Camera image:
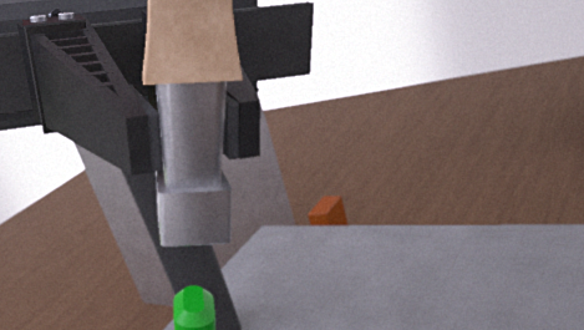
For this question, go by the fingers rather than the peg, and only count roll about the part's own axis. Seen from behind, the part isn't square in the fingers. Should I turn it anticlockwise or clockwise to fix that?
anticlockwise
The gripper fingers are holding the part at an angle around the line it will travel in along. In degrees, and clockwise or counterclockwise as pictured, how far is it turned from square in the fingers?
11 degrees, clockwise
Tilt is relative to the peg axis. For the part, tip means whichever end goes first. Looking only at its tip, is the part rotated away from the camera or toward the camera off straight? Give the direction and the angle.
Toward the camera, 4°
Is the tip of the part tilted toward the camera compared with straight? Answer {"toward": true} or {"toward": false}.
{"toward": true}
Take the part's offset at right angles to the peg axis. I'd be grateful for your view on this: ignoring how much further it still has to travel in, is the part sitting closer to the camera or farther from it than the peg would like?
farther
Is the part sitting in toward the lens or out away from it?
out
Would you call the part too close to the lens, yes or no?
No
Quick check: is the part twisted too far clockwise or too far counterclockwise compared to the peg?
counterclockwise
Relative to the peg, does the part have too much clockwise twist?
No.
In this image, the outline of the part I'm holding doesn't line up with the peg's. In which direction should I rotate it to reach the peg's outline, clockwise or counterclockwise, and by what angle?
Clockwise, 4°.
